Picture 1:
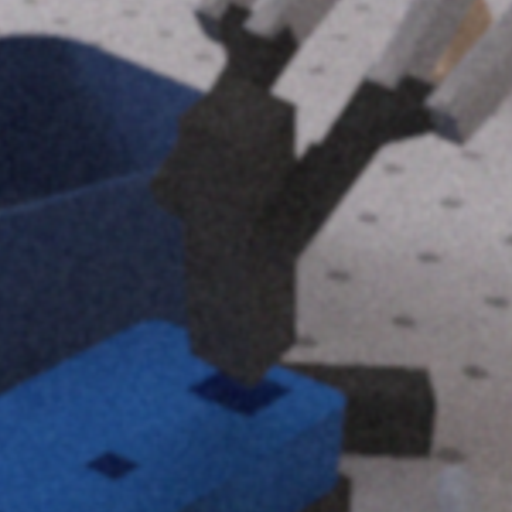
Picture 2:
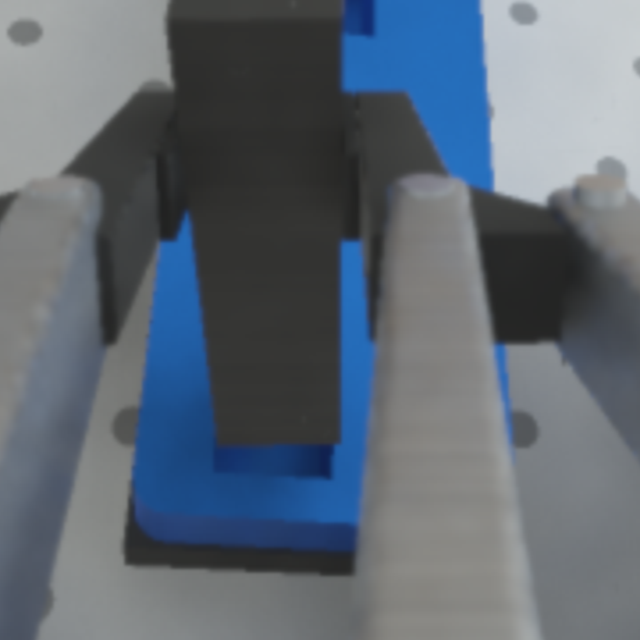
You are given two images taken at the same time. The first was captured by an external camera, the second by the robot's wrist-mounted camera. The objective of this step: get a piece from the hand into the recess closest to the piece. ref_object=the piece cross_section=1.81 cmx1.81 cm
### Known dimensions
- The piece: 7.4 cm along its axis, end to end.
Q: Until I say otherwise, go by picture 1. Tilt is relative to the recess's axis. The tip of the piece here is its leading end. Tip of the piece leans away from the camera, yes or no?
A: Yes
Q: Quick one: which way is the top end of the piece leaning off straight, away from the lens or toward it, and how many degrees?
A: Toward the lens, 19.9°
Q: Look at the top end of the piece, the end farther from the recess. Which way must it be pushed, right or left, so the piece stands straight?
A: Right
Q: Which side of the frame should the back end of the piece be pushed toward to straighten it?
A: Right
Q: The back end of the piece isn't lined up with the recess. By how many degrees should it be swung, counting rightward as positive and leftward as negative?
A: +3.4°
